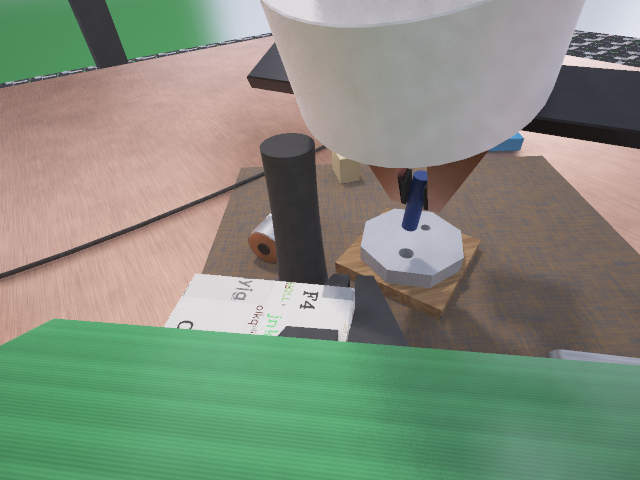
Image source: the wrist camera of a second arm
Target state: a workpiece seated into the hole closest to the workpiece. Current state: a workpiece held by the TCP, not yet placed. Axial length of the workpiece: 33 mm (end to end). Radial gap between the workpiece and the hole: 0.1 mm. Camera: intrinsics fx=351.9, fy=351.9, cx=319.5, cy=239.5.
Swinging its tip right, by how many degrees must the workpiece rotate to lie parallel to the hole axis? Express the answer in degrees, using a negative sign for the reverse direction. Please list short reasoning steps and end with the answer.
Tip at [409, 226]
30 mm back along its center line: [421, 180]
If it were straight, that would be at [416, 178]
The difference has a component of 5.1 px right
At about 2.11 px/mm, that's 5.1 / 2.11 = 2.4 mm
Its top leans asin(2.4 / 30) = 5° that way, so its tip points left
=> +5

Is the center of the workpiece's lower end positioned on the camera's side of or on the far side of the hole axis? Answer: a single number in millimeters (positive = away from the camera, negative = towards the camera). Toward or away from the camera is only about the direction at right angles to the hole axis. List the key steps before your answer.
Tip at [409, 226], hole at [406, 253]
Gap along the axis ≈ 20.6 mm
Pushed straight in, it lands at [405, 253]
Its miss has a component of 0.6 px towards the camera
Scale that way ≈ 1.15 px/mm
Offset = 0.6 / 1.15 = 0.5 mm
=> -0.5

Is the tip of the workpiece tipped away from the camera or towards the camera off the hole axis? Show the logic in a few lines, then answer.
Tip at [409, 226]
30 mm back along its center line: [421, 180]
If it were straight, that would be at [416, 178]
The difference has a component of 1.6 px towards the camera
At about 1.06 px/mm, that's 1.6 / 1.06 = 1.5 mm
Its top leans asin(1.5 / 30) = 3° that way, so its tip points away from the camera
=> away

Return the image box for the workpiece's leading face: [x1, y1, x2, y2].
[401, 220, 417, 231]

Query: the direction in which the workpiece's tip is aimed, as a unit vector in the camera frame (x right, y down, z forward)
[-0.01, 0.71, 0.70]

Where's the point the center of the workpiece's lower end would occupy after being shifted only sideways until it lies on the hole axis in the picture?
[410, 225]
